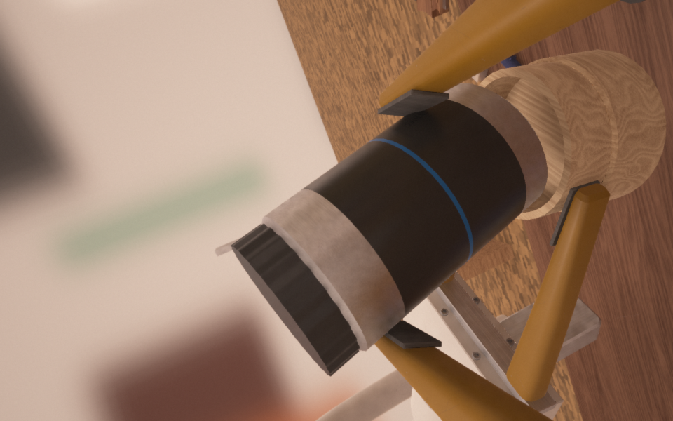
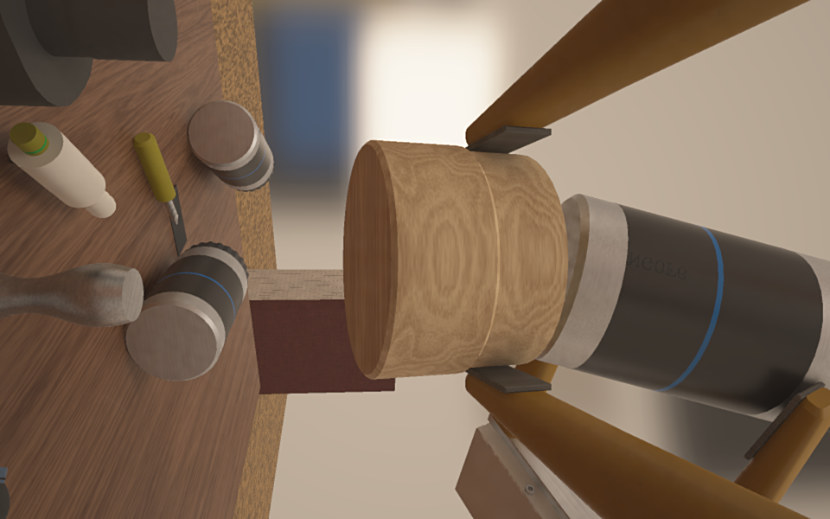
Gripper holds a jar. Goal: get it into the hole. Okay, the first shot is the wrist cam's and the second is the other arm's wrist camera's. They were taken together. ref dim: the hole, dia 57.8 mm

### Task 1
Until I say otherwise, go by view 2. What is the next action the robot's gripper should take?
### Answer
Tilt the jar's rear end 15 deg up in the image and 16 deg away from the camera, pivoting on its leading end. Move the jar 5 mm up in the image and 7 mm towards the camera. Then guide it straight in.
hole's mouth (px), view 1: (510, 146)
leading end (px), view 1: (486, 145)
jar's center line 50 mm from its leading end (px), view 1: (394, 218)
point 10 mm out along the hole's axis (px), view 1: (490, 151)
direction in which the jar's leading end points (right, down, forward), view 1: [0.77, -0.57, 0.29]
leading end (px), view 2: (548, 274)
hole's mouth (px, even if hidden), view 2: (510, 259)
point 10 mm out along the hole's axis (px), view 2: (539, 259)
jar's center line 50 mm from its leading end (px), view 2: (692, 313)
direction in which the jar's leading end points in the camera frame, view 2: [-0.97, -0.26, -0.02]
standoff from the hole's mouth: 18 mm
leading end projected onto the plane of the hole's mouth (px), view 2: (500, 275)
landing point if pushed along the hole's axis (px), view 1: (522, 137)

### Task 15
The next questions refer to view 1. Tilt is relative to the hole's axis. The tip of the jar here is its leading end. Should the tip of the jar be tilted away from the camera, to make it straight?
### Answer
No

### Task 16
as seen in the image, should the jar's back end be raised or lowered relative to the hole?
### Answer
it should be raised.

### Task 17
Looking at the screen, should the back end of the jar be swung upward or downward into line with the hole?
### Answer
upward
